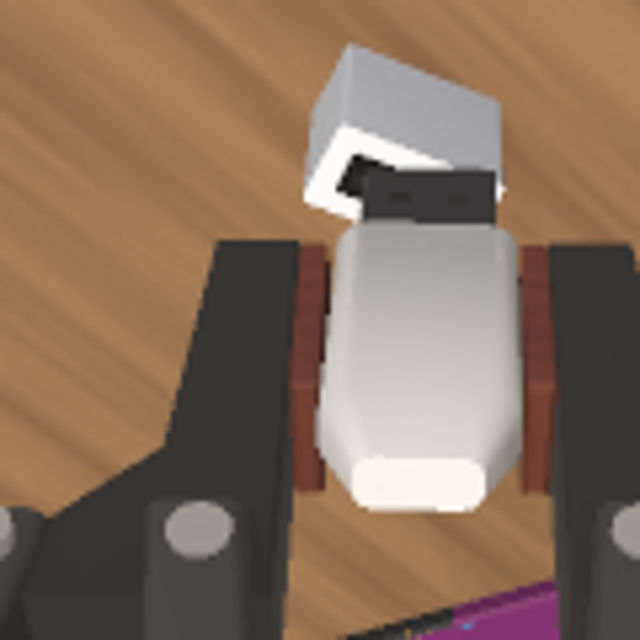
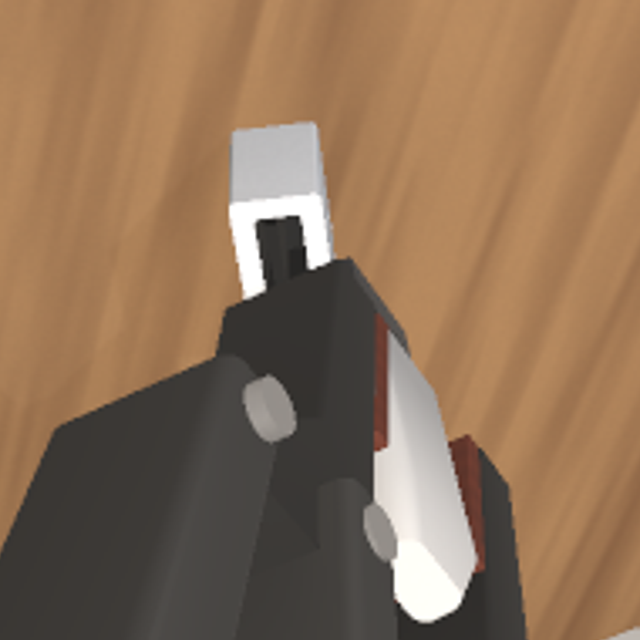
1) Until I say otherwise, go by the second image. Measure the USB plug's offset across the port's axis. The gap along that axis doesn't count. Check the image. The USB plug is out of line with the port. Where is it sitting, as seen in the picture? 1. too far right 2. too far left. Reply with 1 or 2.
1

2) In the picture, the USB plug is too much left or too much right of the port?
Too much right

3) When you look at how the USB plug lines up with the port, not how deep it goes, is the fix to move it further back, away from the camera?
Yes

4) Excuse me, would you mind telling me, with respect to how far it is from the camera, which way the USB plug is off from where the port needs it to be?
Too near the camera

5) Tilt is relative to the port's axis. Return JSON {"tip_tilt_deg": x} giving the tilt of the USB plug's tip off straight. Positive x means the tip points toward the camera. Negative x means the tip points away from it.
{"tip_tilt_deg": -3}

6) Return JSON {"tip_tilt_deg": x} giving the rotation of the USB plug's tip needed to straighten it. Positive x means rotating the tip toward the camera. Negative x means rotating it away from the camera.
{"tip_tilt_deg": 3}

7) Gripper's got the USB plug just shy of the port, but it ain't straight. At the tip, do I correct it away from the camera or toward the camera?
Toward

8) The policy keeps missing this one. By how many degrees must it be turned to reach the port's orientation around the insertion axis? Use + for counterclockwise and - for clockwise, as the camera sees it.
-24°

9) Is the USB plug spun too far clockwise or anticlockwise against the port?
anticlockwise

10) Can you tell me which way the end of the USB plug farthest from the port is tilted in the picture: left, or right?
Right

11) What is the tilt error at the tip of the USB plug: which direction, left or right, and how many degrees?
Left, 4°
